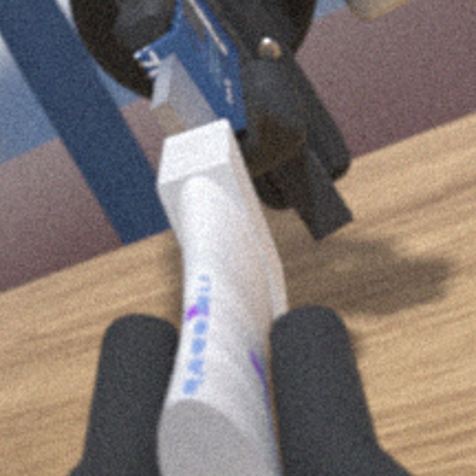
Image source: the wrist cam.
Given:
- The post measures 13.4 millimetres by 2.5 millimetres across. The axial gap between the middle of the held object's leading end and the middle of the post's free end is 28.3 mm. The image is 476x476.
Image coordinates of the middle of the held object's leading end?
[224, 206]

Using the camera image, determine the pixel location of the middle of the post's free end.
[187, 146]

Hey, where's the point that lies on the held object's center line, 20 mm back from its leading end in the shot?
[226, 297]

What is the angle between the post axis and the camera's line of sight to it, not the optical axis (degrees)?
19

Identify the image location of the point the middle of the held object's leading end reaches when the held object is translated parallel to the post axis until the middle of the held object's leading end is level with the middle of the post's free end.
[221, 123]

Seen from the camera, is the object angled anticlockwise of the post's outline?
No

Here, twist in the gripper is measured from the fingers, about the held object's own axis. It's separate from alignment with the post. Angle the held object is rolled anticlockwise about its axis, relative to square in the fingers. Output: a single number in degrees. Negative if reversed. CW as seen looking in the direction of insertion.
17

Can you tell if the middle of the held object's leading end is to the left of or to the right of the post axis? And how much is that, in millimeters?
4.3 mm right

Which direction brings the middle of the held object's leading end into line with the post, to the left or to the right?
Left

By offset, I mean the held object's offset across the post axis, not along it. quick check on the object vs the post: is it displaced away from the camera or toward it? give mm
toward the camera, 3.2 mm

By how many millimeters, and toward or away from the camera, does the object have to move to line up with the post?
3.2 mm away from the camera.

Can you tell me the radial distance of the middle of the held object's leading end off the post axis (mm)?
5.3
